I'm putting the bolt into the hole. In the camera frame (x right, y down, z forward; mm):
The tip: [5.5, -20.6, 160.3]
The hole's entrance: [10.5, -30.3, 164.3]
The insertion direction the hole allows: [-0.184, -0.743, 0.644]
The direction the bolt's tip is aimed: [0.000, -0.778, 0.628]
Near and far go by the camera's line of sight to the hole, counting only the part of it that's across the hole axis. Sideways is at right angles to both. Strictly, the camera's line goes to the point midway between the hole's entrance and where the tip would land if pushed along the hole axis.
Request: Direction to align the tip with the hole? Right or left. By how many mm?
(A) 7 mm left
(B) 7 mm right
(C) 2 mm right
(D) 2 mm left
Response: B

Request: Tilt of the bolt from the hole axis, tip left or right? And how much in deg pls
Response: Right, 11 degrees

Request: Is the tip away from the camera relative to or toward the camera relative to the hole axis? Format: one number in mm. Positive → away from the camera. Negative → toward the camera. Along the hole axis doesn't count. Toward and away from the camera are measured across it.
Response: 1
